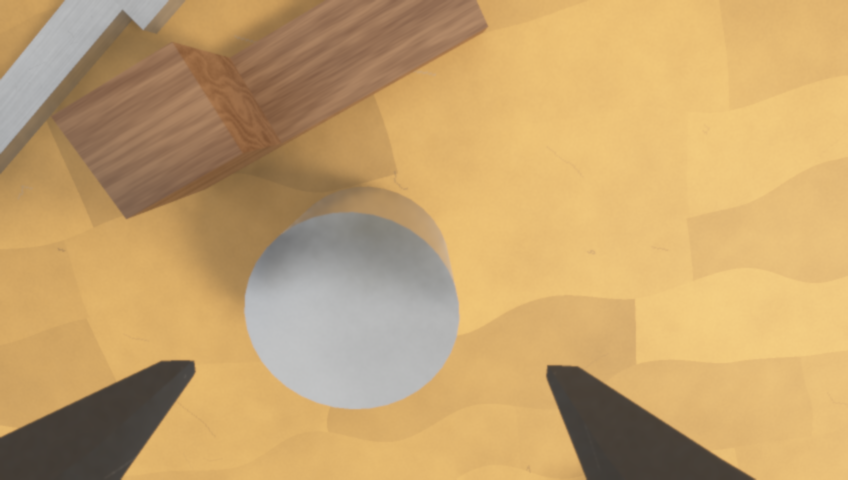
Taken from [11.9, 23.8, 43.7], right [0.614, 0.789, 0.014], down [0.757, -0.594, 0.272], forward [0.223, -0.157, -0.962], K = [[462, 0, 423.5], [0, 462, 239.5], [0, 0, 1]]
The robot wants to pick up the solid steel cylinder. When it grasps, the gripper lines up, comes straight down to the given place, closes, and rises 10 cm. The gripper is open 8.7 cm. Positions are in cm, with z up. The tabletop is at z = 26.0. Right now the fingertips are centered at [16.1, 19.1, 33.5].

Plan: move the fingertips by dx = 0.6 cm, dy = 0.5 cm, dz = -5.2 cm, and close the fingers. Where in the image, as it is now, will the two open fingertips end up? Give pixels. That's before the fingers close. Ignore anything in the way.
[286, 292] and [528, 295]

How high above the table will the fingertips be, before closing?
2.3 cm

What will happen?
A finger hits the solid steel cylinder on the way in.

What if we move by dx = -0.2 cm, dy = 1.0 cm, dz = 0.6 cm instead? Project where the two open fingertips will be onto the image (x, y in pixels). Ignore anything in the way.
[205, 348] and [580, 353]

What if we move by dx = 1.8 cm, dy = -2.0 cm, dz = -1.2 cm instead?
[208, 424] and [510, 427]
